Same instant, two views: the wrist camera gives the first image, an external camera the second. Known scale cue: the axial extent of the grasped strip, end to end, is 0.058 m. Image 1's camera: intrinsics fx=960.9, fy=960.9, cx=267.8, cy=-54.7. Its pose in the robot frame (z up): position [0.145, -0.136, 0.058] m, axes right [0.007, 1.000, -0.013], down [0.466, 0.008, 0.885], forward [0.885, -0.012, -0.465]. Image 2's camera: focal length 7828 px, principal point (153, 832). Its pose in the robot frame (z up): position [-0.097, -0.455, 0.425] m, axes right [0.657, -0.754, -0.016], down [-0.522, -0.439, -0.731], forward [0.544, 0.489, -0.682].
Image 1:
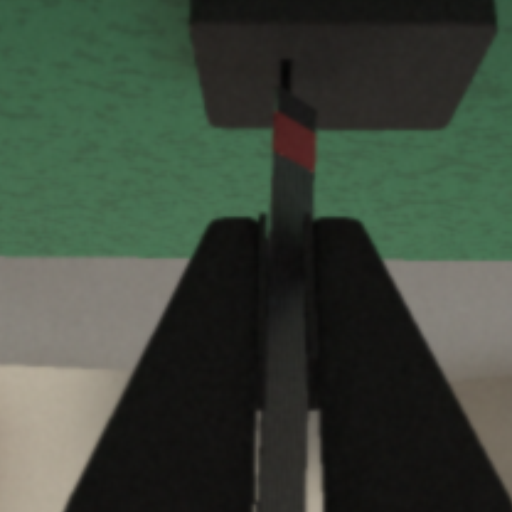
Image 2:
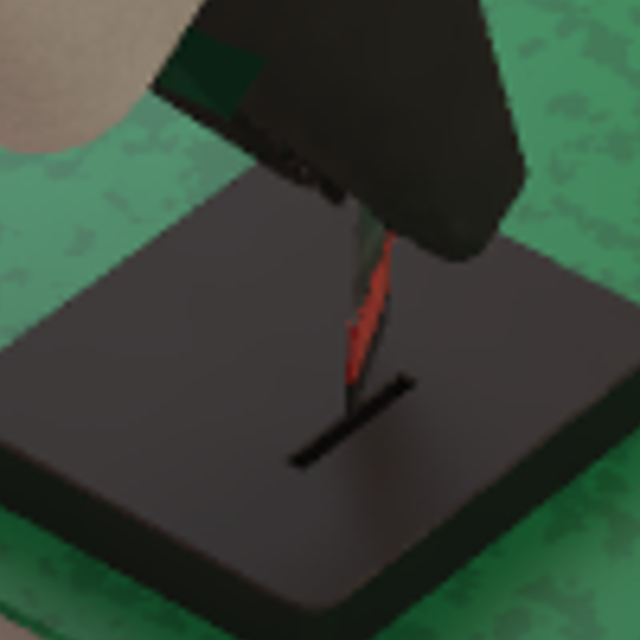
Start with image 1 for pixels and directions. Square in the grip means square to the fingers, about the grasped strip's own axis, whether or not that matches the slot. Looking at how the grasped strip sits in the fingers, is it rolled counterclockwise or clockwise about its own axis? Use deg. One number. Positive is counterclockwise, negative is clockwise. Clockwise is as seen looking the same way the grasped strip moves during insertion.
27.5

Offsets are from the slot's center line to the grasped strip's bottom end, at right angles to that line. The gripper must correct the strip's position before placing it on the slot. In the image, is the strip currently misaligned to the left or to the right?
To the right

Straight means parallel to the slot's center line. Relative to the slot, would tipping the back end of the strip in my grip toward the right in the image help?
Yes

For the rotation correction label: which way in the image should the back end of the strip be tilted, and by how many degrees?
Right, 2.0°

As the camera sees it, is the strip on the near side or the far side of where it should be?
the far side

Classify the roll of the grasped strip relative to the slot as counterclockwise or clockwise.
Counterclockwise

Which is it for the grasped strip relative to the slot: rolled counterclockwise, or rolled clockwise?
Counterclockwise
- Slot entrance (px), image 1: (286, 76)
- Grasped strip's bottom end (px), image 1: (296, 98)
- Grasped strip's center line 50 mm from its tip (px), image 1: (283, 461)
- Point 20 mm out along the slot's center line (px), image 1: (285, 208)
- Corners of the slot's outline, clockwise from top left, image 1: (281, 59), (292, 59), (291, 92), (280, 92)
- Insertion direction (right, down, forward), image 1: [0.01, -0.88, 0.47]
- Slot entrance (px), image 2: (351, 420)
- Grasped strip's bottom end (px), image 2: (365, 370)
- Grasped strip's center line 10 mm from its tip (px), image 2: (371, 276)
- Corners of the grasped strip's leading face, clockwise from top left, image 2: (379, 319), (387, 321), (352, 421), (343, 420)
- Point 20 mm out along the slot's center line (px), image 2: (351, 232)
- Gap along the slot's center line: 2.2 mm
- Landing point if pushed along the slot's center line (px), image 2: (365, 390)
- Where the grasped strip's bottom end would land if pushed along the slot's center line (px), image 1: (296, 85)

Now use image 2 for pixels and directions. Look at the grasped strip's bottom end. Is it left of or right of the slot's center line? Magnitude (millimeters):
Right, 1.2 mm
